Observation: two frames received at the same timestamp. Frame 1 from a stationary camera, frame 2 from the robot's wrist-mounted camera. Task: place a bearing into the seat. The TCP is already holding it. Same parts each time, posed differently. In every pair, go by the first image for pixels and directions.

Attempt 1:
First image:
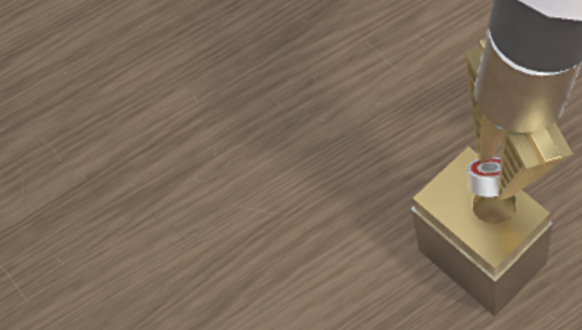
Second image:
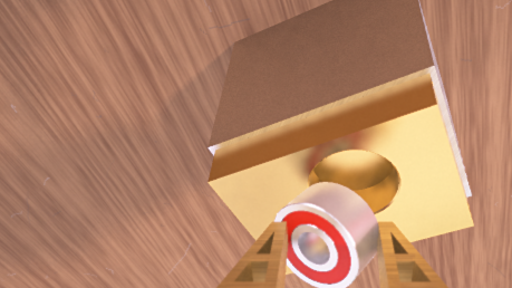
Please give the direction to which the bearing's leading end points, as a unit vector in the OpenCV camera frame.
[0.04, 0.82, 0.56]

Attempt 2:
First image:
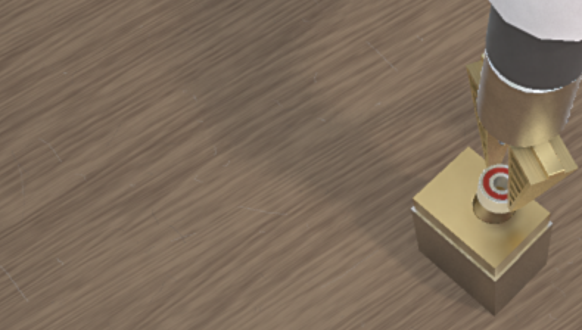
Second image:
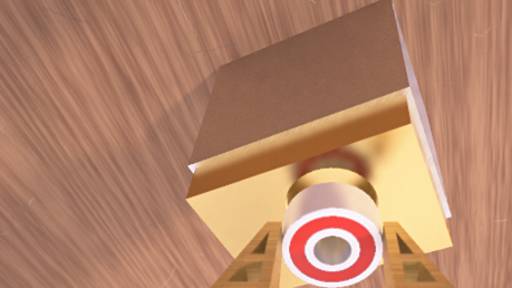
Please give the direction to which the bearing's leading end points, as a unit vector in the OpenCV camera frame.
[-0.12, 0.42, 0.90]

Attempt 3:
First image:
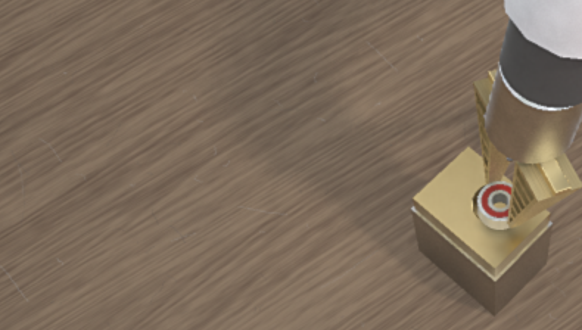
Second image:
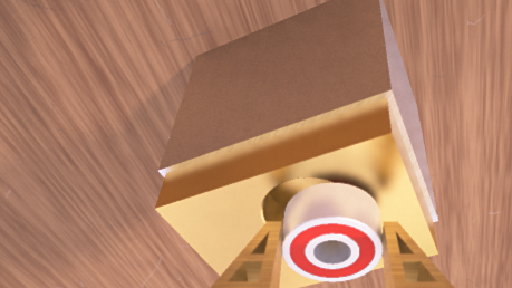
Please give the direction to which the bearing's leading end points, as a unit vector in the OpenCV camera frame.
[0.01, 0.38, 0.93]

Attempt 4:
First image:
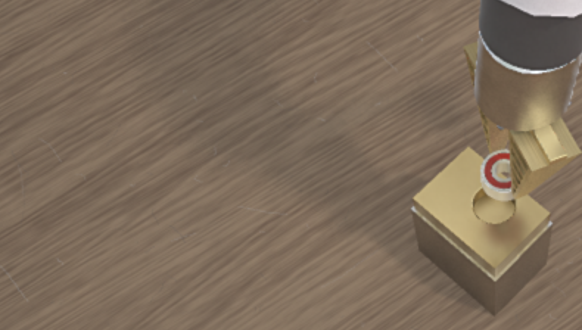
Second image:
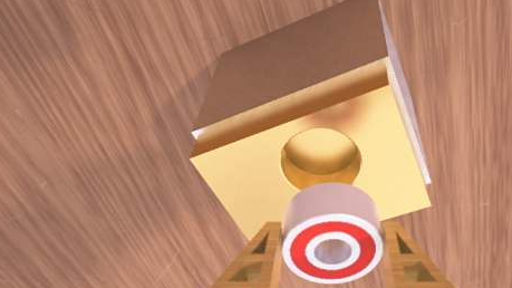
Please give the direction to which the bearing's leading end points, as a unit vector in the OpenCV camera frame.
[0.03, 0.33, 0.94]
